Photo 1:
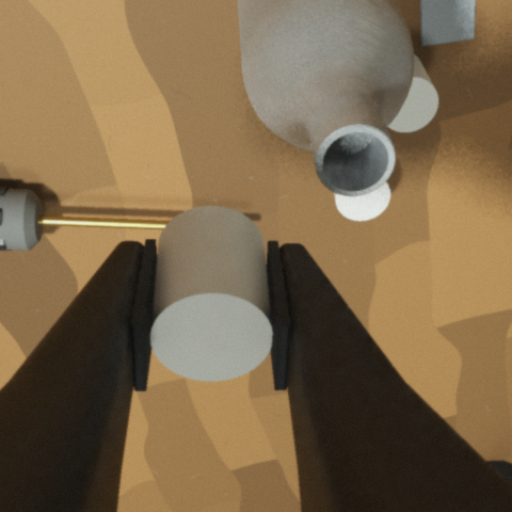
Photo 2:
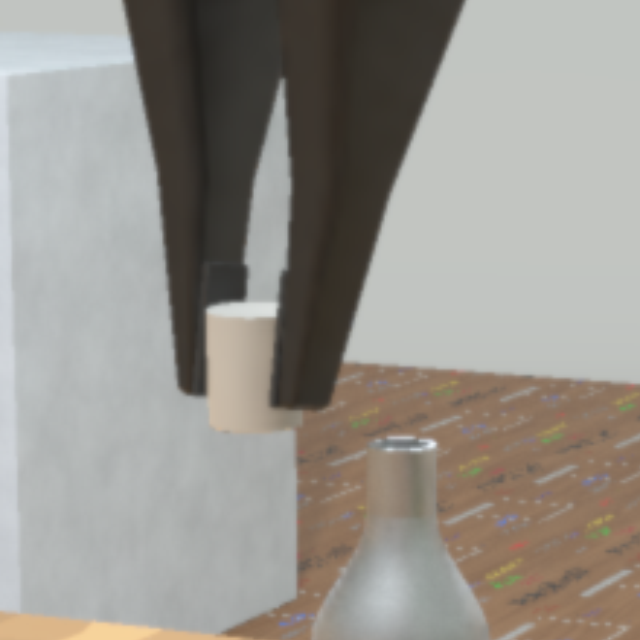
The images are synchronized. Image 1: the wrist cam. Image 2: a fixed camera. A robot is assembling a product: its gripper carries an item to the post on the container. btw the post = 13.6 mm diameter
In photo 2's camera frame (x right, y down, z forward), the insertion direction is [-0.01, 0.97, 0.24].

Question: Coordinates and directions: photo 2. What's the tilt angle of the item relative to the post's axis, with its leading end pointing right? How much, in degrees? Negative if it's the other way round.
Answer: +1
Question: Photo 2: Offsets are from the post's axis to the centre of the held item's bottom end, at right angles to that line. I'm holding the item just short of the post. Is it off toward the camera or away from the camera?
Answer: It's off away from the camera.
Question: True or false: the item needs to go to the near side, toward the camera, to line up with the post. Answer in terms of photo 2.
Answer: True
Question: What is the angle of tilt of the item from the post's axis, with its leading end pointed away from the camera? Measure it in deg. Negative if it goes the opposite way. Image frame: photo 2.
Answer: +2
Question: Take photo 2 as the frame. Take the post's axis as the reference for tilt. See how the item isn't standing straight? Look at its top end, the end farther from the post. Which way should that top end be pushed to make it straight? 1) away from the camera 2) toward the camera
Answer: 1
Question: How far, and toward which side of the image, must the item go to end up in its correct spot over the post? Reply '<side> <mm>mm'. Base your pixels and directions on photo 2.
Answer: right 28.3mm
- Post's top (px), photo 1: [355, 162]
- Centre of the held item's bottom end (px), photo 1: [211, 248]
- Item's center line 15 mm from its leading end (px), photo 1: [211, 306]
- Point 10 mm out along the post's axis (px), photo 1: [364, 193]
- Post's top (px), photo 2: [401, 443]
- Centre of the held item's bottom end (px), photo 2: [256, 424]
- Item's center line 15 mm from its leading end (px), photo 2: [254, 348]
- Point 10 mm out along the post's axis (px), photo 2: [401, 393]
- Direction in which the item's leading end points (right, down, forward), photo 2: [0.00, 0.96, 0.28]
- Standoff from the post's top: 3.2 mm
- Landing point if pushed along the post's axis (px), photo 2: [256, 440]
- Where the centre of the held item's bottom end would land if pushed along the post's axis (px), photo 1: [211, 238]
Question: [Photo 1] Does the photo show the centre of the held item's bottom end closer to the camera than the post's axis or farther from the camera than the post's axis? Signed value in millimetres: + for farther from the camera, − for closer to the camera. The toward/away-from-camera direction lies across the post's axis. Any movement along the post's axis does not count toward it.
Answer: +11.6
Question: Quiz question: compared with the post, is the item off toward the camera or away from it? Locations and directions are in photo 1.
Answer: Away from it
